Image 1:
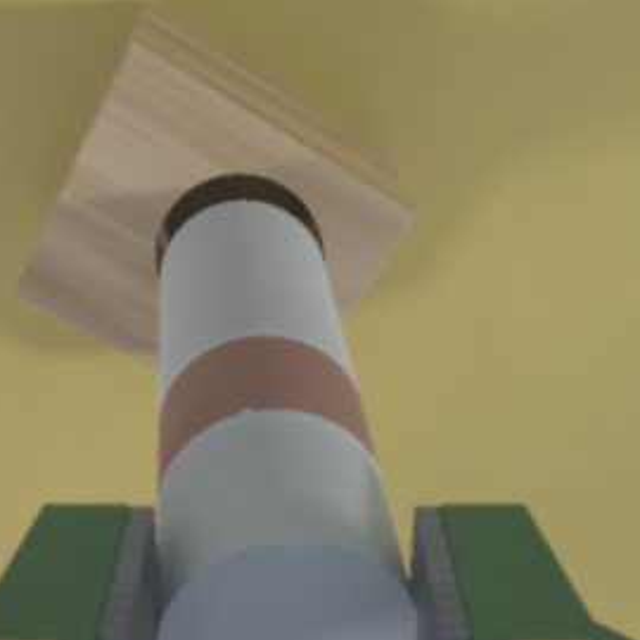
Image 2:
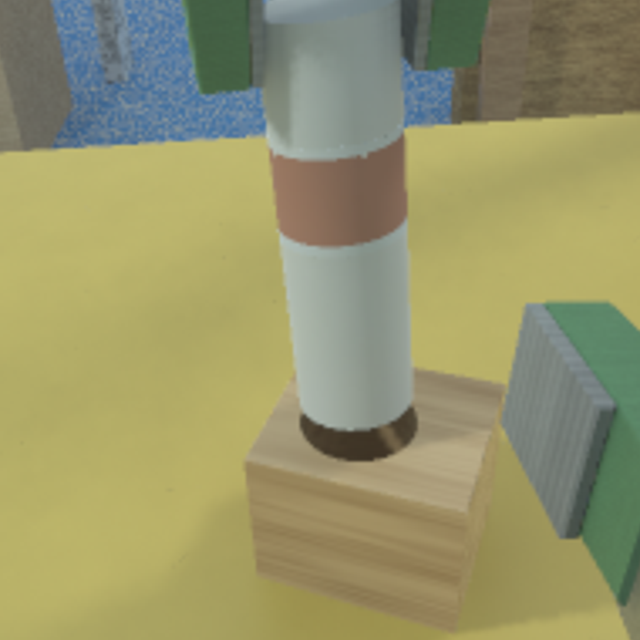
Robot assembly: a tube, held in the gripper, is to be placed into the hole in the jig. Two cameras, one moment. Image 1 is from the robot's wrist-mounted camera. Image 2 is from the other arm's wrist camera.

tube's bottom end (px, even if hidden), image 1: [242, 280]
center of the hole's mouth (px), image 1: [240, 260]
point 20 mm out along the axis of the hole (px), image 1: [241, 303]
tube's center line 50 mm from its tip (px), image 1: [262, 435]
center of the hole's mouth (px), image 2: [358, 421]
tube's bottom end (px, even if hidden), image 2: [355, 398]
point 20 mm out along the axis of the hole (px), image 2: [358, 357]
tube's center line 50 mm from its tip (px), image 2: [341, 211]
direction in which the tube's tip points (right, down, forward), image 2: [0.16, 0.81, 0.56]
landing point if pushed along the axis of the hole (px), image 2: [355, 418]
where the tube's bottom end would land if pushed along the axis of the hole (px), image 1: [242, 266]
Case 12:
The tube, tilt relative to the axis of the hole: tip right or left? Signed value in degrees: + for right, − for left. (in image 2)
3.1
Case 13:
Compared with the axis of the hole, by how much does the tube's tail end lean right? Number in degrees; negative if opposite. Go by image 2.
-3.1
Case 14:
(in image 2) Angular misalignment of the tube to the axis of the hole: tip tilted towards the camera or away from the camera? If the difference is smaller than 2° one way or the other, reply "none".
towards
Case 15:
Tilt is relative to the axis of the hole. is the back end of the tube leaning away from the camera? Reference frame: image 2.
yes
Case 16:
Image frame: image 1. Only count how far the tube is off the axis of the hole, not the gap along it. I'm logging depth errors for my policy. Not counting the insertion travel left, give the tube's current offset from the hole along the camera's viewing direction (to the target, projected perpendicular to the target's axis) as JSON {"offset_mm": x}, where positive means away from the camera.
{"offset_mm": 1.1}
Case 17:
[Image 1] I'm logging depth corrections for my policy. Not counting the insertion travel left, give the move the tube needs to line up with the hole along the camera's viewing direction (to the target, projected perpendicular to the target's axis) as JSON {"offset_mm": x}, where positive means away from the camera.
{"offset_mm": -1.1}
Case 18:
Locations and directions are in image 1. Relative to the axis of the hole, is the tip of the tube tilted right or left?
left
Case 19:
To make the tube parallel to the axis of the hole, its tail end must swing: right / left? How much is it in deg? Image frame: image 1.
left, 2.3°
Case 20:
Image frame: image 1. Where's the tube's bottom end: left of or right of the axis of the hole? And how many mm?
right, 0.4 mm
